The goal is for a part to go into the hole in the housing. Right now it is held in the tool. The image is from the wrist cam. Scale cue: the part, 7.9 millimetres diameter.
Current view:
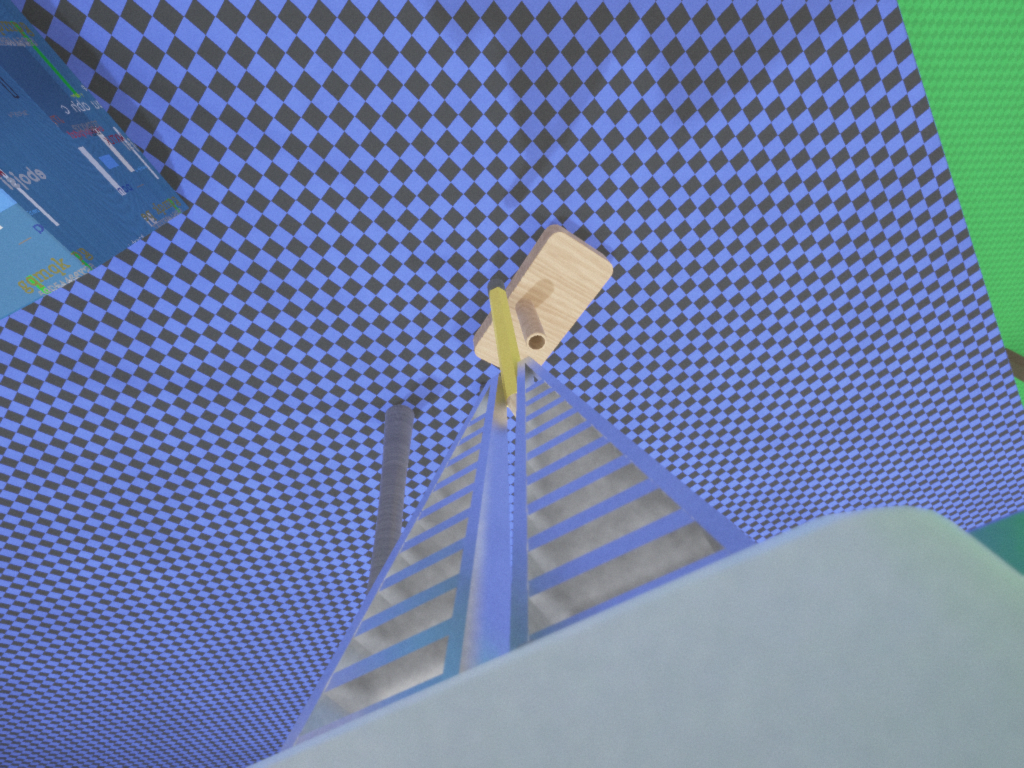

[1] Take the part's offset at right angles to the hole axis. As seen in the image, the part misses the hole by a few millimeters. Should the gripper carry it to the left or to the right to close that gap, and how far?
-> To the right, 10.8 mm
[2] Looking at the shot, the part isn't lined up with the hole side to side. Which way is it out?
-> Left
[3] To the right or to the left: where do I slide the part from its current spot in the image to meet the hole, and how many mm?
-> To the right, 10.8 mm
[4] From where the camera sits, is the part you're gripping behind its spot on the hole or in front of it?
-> In front
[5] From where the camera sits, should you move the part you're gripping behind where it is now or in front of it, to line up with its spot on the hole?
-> Behind
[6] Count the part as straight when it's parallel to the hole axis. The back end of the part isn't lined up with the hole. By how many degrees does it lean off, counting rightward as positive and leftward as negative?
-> -1.7°
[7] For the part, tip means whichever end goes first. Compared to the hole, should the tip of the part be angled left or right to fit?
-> Left.
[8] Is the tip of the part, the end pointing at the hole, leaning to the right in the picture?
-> Yes
